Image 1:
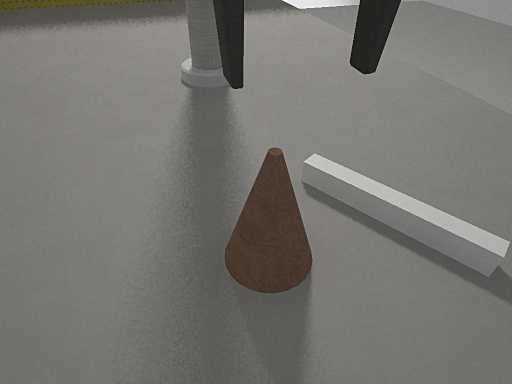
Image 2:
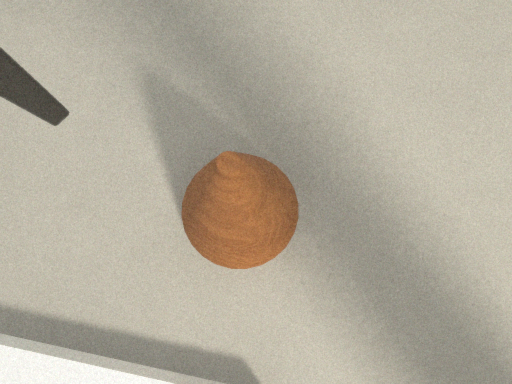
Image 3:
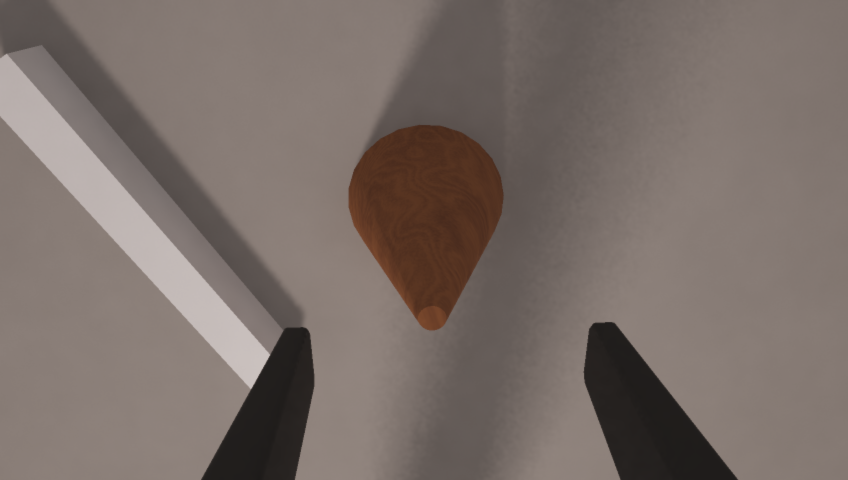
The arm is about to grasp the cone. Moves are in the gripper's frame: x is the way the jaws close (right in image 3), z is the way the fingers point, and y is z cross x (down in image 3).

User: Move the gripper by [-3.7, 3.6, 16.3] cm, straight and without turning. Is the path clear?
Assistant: No
